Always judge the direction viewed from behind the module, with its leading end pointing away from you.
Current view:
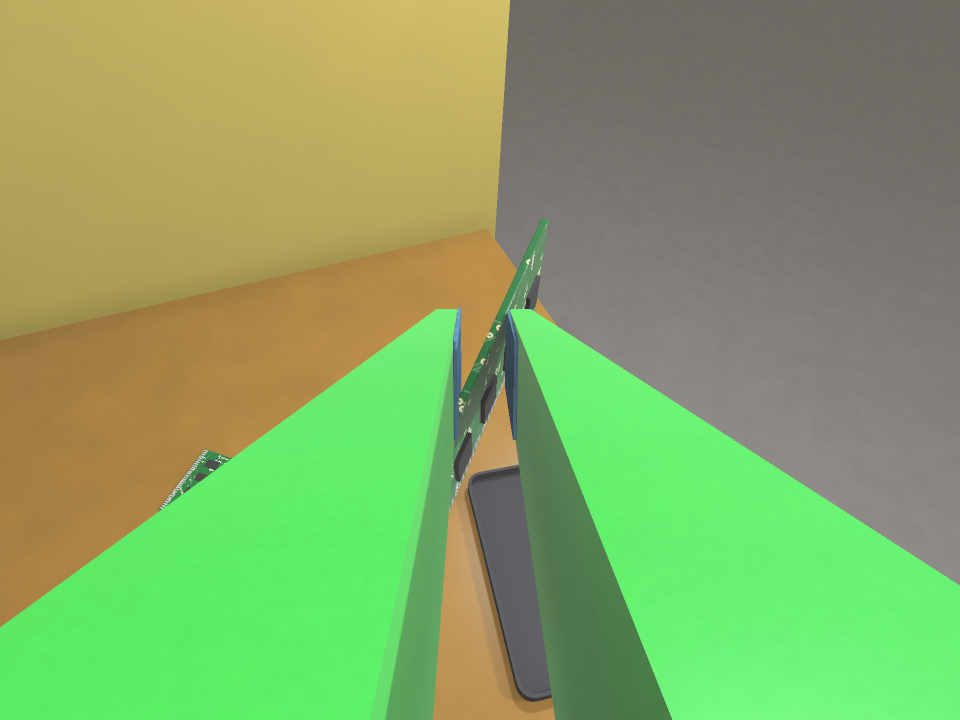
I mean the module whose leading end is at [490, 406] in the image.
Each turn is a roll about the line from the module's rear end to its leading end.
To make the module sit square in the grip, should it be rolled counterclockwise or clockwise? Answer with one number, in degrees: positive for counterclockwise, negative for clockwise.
22
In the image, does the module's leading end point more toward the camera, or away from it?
away
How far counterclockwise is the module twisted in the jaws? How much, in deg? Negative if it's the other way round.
-22
